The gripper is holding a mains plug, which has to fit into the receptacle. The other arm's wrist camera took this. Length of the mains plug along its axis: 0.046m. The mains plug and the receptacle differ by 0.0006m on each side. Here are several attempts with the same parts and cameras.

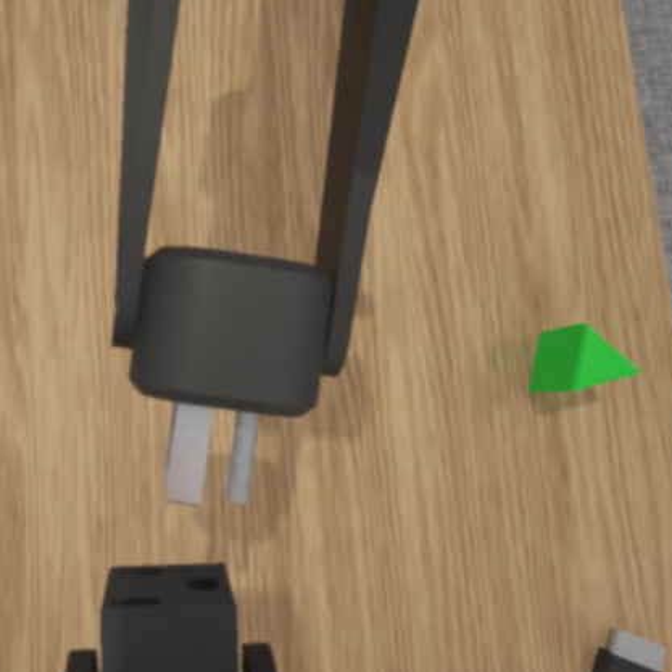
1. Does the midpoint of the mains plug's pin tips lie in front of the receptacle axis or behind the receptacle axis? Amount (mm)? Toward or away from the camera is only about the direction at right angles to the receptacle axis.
12.1 mm behind
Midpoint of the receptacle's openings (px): (167, 583)
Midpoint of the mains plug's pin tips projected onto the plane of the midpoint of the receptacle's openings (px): (208, 557)
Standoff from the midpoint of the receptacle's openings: 11.2 mm

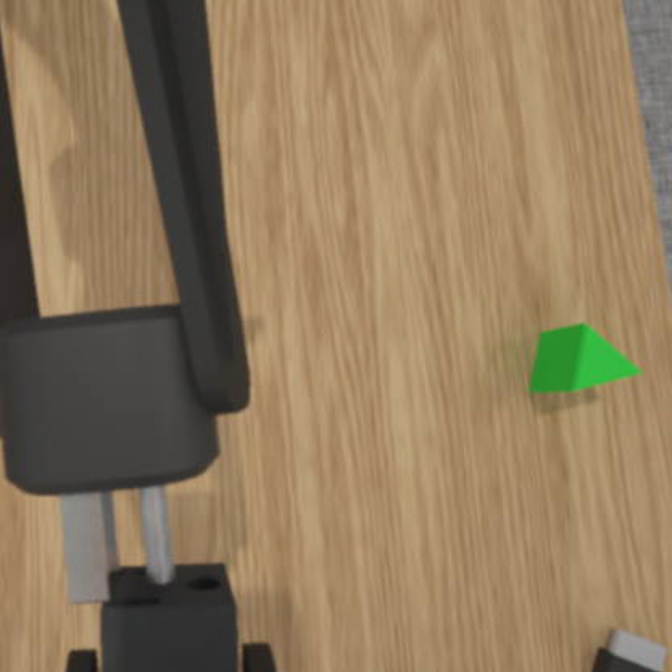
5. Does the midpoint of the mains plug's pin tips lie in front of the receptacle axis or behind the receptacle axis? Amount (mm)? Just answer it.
1.1 mm in front
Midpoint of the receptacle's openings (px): (167, 583)
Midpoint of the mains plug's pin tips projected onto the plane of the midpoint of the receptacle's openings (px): (127, 588)
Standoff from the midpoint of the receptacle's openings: 0.7 mm

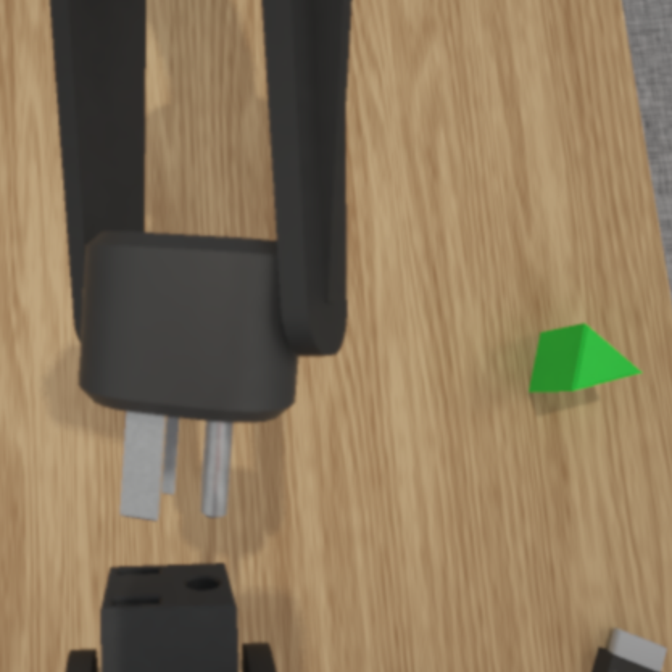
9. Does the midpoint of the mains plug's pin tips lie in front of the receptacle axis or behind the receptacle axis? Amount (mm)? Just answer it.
1.0 mm in front
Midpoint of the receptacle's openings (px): (167, 583)
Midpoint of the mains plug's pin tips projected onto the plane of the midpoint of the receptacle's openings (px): (180, 585)
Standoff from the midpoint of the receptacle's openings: 12.8 mm

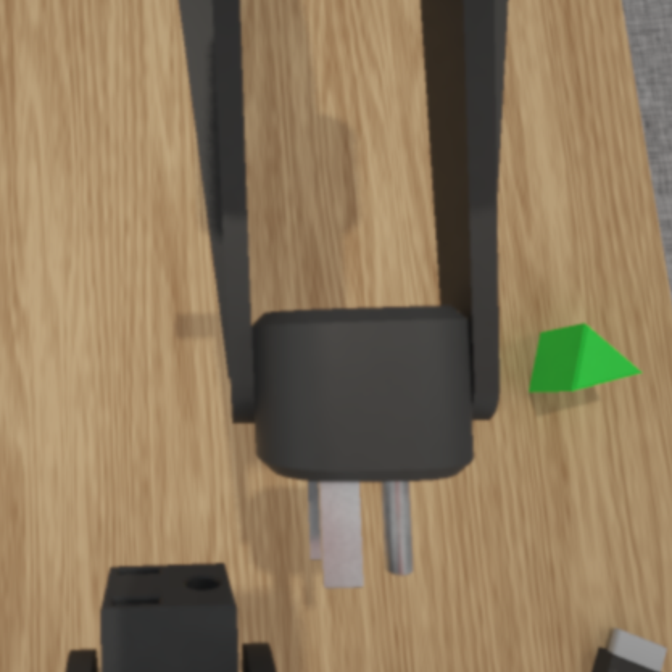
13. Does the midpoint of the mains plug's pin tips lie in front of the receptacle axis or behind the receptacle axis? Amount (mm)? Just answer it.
6.7 mm behind
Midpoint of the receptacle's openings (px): (167, 583)
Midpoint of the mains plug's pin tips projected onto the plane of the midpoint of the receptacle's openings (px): (364, 573)
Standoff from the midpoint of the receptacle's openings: 0.1 mm

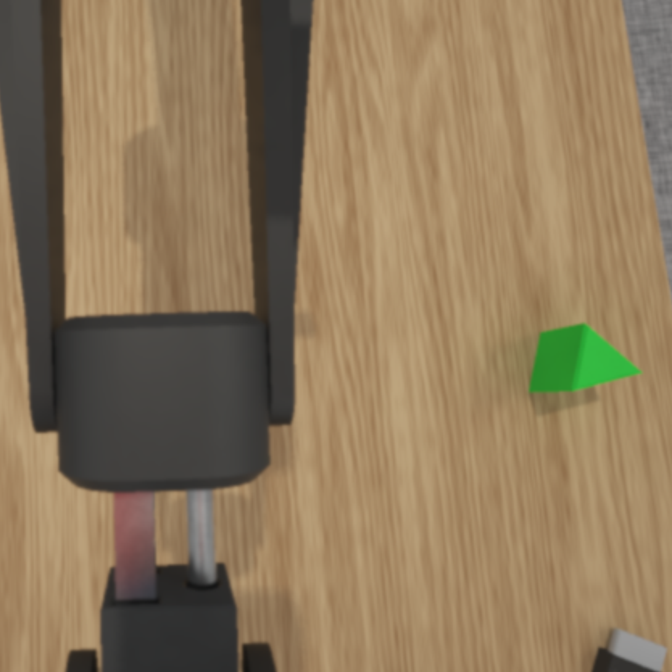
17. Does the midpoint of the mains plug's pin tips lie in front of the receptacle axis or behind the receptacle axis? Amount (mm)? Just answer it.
0.0 mm
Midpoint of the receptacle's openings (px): (167, 583)
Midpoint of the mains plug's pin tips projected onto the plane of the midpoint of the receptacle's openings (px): (167, 583)
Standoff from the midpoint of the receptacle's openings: 0.1 mm

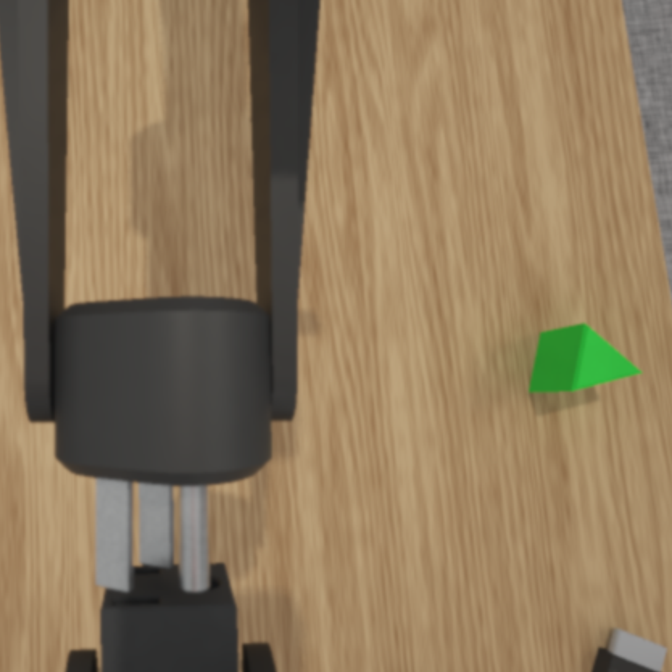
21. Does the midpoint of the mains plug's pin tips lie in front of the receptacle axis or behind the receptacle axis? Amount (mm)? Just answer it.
4.4 mm in front
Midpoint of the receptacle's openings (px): (167, 583)
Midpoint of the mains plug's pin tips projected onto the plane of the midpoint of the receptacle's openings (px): (163, 594)
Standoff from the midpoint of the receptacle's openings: 1.9 mm
